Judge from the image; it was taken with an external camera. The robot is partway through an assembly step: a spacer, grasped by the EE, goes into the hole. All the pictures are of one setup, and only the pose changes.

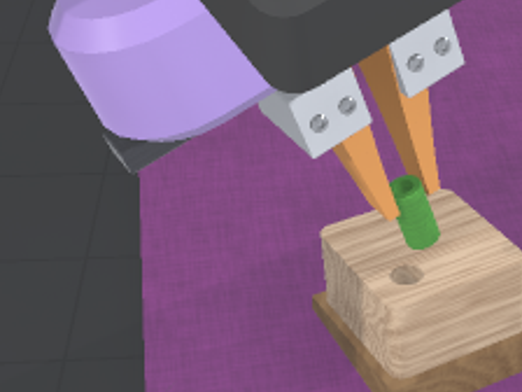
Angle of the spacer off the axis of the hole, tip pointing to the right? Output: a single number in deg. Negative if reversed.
+14
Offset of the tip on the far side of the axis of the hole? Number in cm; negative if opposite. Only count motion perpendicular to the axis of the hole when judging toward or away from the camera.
-0.84
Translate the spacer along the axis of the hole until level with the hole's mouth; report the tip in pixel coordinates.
(425, 290)

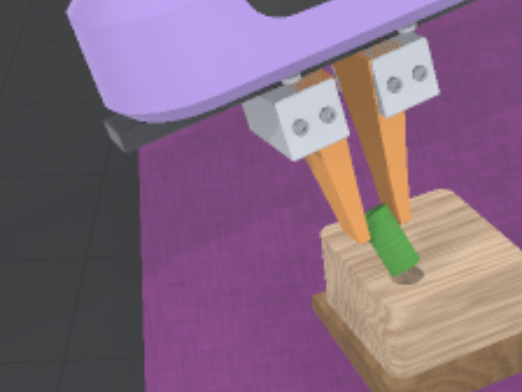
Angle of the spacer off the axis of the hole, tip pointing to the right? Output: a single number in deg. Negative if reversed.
+28
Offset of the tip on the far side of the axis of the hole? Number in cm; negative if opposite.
0.00
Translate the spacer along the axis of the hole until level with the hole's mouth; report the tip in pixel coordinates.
(406, 275)

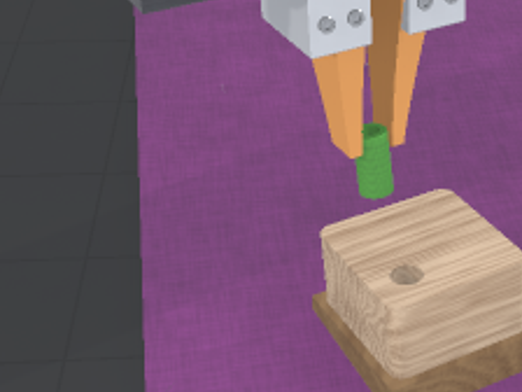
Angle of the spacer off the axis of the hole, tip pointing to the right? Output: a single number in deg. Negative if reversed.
+2
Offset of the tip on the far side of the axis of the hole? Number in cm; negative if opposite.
+0.78
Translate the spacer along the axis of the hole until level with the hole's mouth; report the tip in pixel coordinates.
(381, 261)

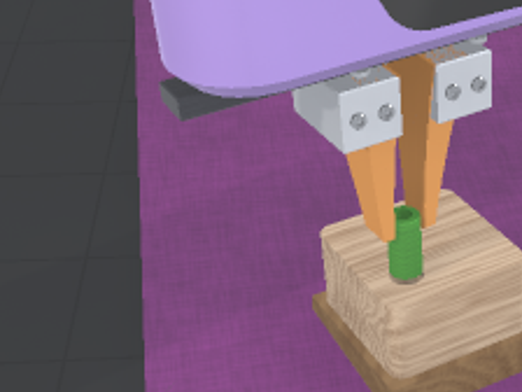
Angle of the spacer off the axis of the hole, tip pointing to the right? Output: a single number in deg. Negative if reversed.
0
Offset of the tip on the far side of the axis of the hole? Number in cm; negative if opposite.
0.00
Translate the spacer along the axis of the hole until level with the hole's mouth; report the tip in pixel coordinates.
(406, 275)

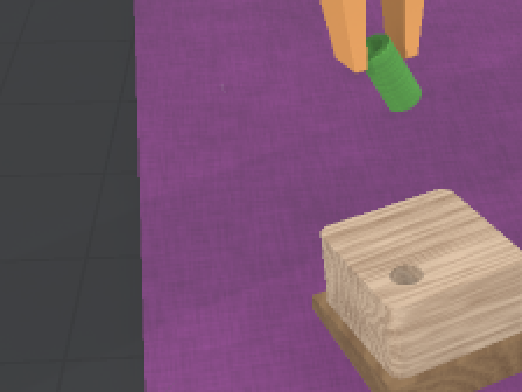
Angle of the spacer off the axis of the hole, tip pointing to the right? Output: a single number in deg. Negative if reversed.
+23
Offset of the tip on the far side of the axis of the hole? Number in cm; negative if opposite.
-0.06
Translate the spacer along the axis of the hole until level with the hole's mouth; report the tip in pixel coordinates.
(414, 275)

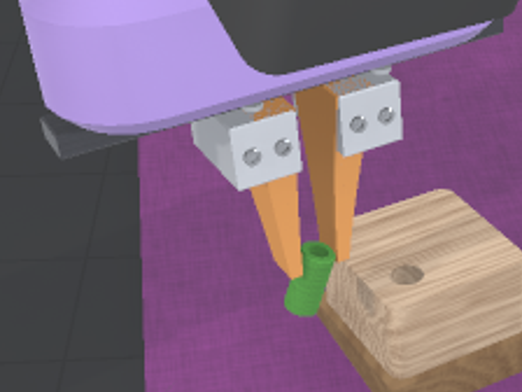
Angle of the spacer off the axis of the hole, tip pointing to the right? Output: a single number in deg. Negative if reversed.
-20
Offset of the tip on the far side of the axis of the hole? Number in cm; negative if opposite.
-1.25
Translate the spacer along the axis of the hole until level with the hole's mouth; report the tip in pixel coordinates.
(301, 310)

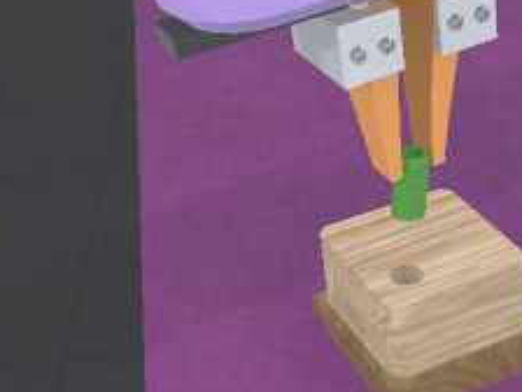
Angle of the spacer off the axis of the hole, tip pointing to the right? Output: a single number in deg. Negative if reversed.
-6
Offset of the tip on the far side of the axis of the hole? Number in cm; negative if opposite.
+0.37
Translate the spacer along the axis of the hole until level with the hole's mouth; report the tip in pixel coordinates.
(411, 267)

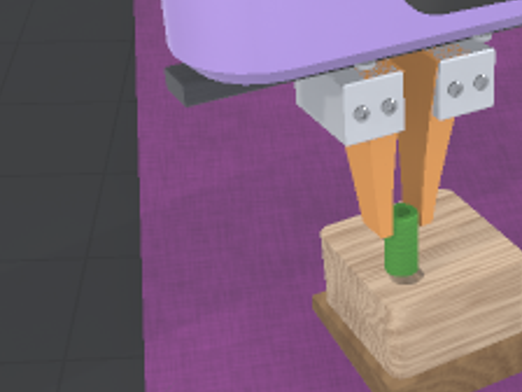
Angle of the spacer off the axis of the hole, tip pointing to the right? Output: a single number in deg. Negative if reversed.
-2
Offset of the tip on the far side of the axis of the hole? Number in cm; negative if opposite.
+0.10
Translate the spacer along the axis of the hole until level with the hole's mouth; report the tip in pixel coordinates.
(402, 273)
